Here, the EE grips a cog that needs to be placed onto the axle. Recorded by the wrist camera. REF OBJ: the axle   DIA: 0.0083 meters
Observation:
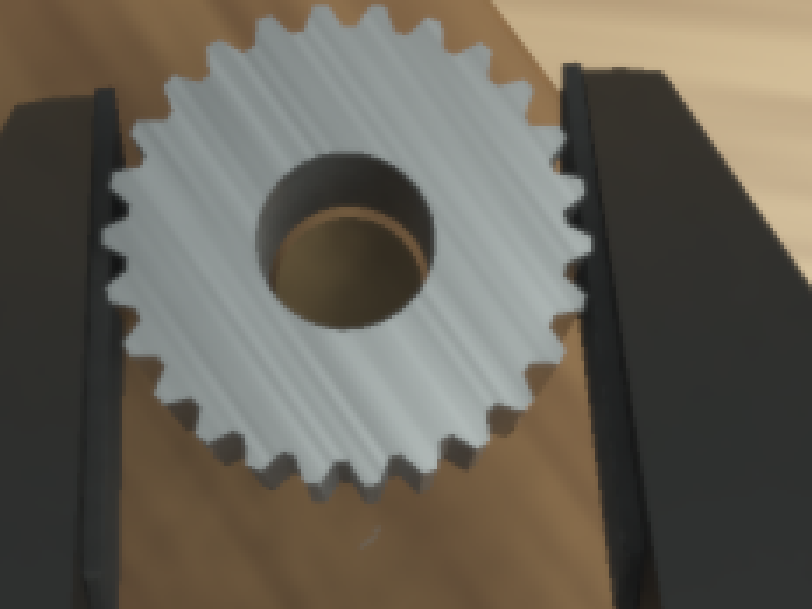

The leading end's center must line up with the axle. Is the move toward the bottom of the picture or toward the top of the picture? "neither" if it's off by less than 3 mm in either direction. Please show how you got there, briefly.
Leading end at (349, 285), axle at (349, 289)
Gap along the axis ≈ 2.2 mm
Pushed straight on, it lands at (349, 291)
Its miss has a component of 1.7 px toward the bottom of the picture
Scale that way ≈ 17.63 px/mm
Offset = 1.7 / 17.63 = 0.1 mm
Answer: neither
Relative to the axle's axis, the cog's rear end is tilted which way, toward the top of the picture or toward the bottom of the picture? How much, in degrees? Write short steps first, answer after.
Leading end at (349, 285)
10 mm back along its center line: (347, 258)
If it were straight, that would be at (347, 258)
The difference has a component of 0.0 px toward the top of the picture
At about 19.16 px/mm, that's 0.0 / 19.16 = 0.0 mm
Its rear end leans asin(0.0 / 10) = 0° that way
Answer: 0 deg
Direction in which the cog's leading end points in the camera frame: [0.04, 0.19, 0.98]
